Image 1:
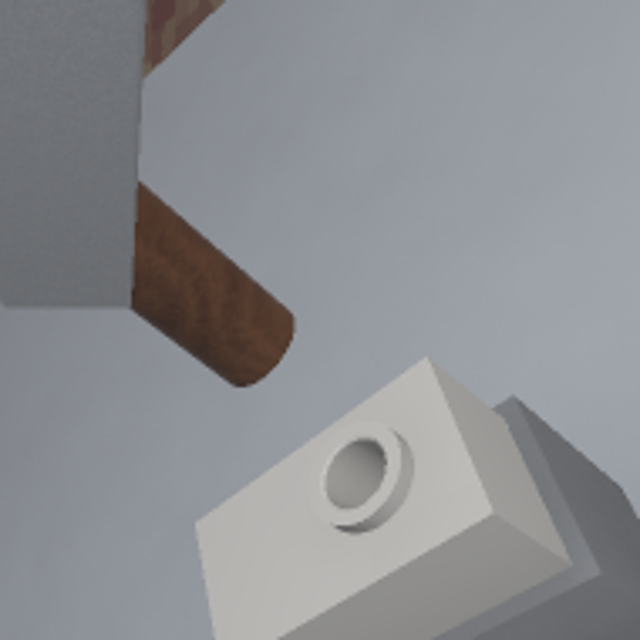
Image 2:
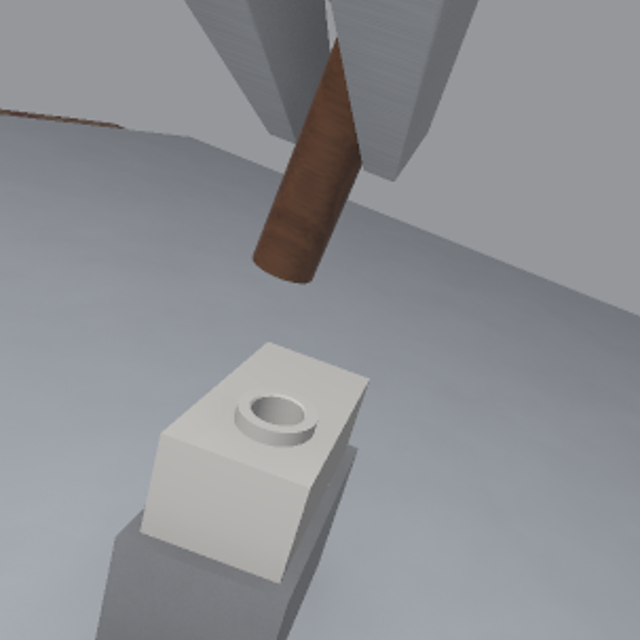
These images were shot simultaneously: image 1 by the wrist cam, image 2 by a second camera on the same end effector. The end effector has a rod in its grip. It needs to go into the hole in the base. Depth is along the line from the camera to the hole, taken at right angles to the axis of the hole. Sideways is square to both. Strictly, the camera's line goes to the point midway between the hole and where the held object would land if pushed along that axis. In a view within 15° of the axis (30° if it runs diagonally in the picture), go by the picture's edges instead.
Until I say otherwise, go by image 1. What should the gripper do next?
Tilt the rod's tail end 4 deg toward the bottom of the picture and 6 deg to the near side, pivoting on its tip. Move the rod 8.8 mm toward the bottom of the picture and 10.2 mm to the far side. Then guide it straight in.
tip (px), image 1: [259, 347]
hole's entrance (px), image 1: [352, 472]
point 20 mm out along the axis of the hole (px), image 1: [281, 429]
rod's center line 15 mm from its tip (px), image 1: [183, 286]
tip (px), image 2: [283, 267]
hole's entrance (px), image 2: [279, 409]
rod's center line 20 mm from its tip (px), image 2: [318, 181]
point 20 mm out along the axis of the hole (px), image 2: [298, 340]
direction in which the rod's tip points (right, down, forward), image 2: [-0.44, 0.84, 0.32]
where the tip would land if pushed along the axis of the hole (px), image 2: [241, 426]
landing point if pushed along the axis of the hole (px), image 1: [416, 453]
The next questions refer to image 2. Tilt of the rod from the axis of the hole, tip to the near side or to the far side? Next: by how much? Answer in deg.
3 deg to the far side
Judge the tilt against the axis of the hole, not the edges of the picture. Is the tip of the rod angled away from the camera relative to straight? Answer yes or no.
yes
